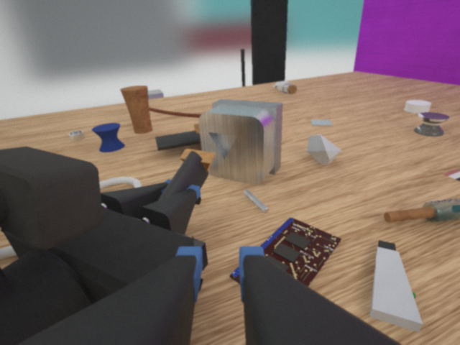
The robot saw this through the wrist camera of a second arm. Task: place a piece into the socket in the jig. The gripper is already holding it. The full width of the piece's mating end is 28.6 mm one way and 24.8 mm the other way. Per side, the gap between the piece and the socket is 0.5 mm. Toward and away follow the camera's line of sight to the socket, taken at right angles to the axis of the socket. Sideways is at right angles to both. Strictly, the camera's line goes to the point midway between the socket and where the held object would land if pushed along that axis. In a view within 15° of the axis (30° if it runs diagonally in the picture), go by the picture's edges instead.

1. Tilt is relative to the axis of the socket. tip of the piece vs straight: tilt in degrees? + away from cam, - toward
-13°
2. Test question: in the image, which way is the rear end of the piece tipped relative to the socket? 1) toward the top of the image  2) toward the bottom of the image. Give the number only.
2
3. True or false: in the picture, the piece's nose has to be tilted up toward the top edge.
False
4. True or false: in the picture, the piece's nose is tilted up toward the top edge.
True
